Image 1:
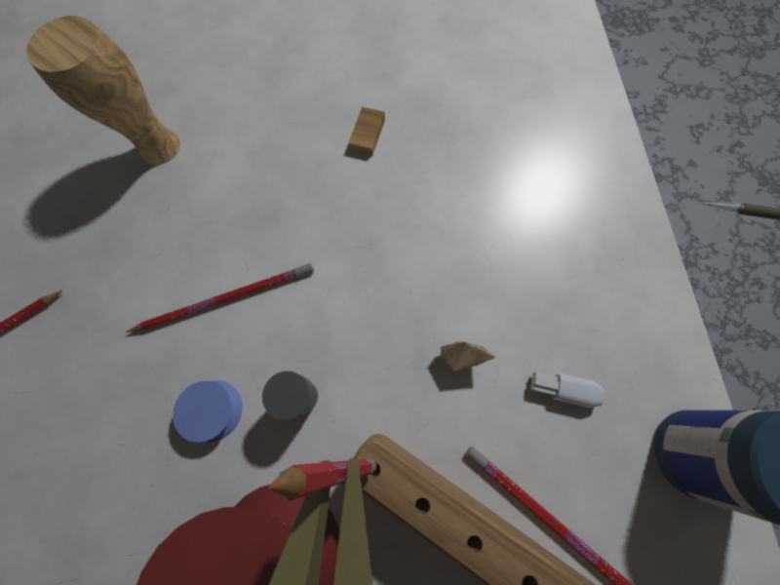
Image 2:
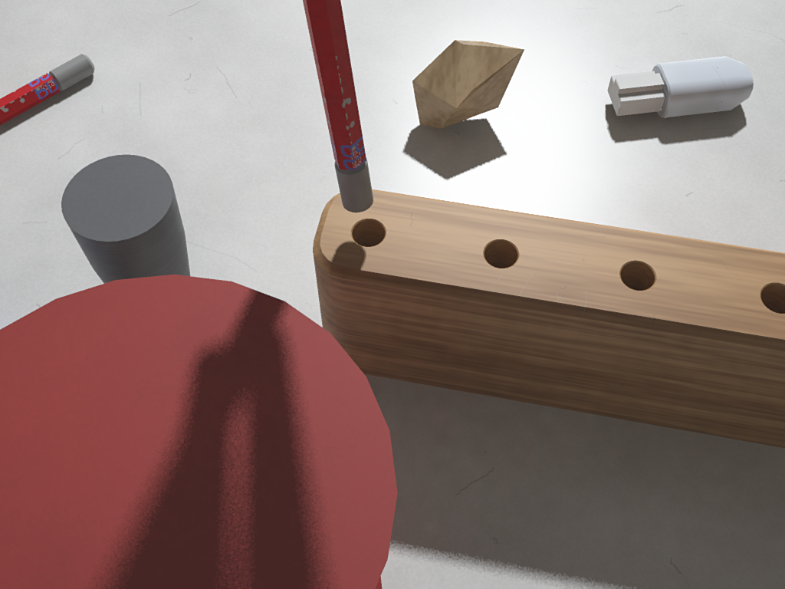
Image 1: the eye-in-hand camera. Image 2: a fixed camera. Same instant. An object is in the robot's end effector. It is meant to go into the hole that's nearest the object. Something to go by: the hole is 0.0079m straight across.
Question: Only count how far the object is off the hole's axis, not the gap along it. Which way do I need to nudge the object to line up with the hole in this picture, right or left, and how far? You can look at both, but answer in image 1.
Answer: Right, 1 mm
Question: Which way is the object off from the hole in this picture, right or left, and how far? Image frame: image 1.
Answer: Left, 1 mm
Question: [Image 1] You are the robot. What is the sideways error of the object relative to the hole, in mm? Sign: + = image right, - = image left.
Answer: -1 mm
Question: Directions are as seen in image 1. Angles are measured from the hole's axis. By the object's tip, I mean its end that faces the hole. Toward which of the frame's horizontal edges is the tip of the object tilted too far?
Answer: Toward the bottom edge
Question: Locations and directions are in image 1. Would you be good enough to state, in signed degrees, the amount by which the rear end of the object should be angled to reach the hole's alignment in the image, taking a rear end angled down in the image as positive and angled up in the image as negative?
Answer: +6°
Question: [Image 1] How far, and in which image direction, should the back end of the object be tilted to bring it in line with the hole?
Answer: 3° to the right
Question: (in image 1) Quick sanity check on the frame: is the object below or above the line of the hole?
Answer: Above
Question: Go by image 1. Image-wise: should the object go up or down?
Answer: Down
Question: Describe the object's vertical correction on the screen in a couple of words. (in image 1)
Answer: Move it down
